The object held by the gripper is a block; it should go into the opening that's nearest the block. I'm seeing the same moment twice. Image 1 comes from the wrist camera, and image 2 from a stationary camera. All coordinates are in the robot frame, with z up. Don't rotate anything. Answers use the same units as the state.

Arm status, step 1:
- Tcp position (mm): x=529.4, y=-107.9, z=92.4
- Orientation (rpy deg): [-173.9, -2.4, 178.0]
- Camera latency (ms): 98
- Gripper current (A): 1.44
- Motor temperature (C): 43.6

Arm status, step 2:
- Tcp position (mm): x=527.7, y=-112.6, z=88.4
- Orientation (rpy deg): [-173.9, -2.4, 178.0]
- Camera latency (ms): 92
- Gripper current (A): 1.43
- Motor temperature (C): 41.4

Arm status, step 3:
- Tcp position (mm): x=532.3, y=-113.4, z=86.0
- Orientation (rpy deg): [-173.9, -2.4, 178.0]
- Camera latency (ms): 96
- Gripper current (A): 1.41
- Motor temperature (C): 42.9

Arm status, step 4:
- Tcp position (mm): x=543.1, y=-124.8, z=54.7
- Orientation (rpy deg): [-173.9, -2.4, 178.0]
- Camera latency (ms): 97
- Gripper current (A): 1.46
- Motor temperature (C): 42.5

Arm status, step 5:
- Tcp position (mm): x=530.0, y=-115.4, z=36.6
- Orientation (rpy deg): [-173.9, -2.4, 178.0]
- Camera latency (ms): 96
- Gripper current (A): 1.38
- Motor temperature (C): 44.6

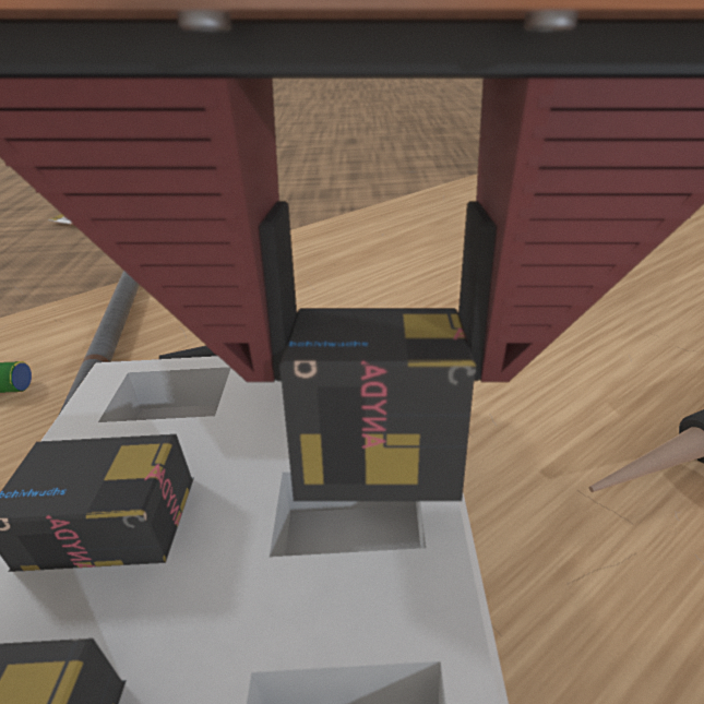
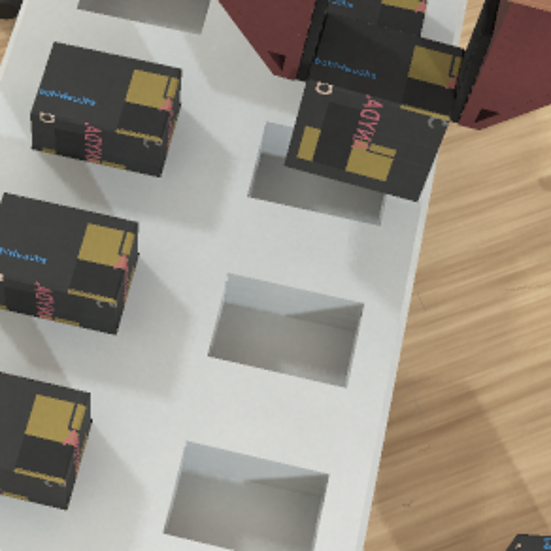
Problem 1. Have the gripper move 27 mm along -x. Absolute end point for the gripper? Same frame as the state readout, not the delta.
x=503.0, y=-115.4, z=36.6
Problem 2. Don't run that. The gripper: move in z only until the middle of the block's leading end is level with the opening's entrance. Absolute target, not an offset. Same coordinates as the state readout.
x=530.0, y=-115.4, z=22.8
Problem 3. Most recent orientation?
[-173.9, -2.4, 178.0]
